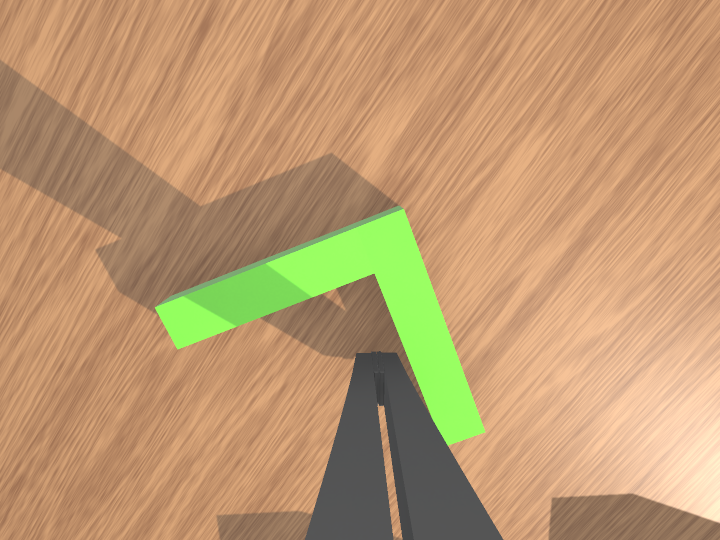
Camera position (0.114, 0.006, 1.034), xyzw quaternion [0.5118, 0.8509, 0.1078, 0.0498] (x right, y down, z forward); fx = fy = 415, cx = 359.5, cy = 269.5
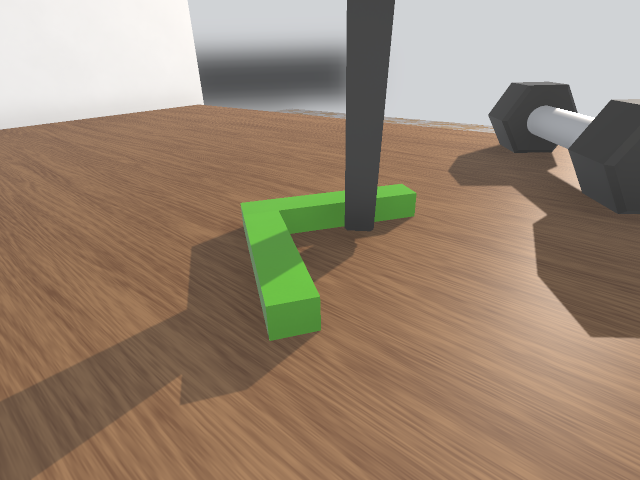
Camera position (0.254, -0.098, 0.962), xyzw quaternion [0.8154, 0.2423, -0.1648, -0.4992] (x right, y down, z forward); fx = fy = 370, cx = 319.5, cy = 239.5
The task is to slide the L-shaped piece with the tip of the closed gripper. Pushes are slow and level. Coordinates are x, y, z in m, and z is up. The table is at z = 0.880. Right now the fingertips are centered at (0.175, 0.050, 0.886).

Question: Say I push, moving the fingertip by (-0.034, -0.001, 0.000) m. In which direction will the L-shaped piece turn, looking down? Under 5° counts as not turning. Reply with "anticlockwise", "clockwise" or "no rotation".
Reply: anticlockwise

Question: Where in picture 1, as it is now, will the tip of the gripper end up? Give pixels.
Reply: (415, 292)

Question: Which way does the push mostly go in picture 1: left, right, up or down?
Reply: up

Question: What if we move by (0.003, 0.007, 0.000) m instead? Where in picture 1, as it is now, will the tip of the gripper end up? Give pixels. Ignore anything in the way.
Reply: (386, 380)

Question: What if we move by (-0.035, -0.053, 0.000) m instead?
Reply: (294, 224)

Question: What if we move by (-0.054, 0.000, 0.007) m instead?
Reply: (451, 249)

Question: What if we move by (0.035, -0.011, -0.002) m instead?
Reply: (310, 422)

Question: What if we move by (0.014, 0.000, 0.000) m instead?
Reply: (358, 396)

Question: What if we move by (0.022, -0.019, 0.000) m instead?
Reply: (306, 392)
